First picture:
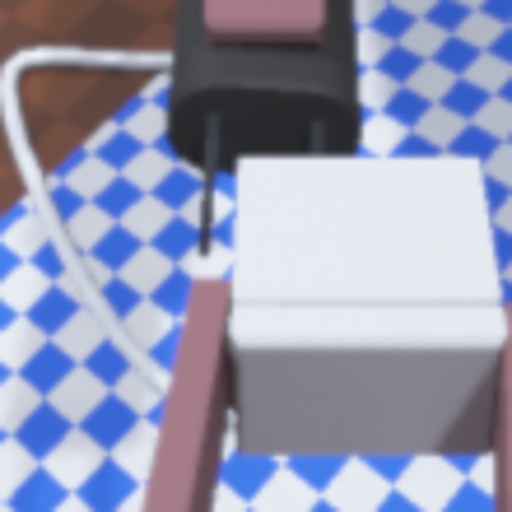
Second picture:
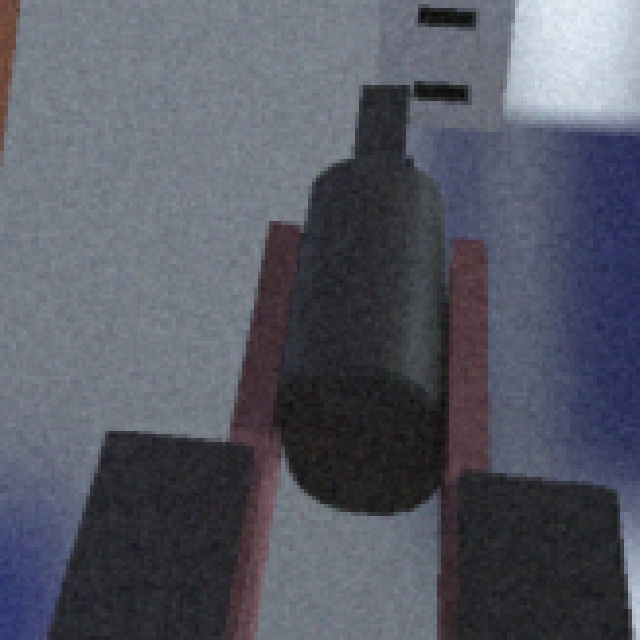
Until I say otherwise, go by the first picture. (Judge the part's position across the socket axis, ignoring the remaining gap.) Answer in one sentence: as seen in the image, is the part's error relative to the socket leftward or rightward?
Its error is leftward.
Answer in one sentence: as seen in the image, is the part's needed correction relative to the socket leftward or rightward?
Its needed correction is rightward.
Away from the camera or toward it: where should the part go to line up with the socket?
Toward it
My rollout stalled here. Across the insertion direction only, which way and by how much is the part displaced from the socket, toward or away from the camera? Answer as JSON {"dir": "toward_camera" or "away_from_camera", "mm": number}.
{"dir": "away_from_camera", "mm": 6.5}
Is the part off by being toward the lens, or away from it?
Away from the lens, 6.5 mm.
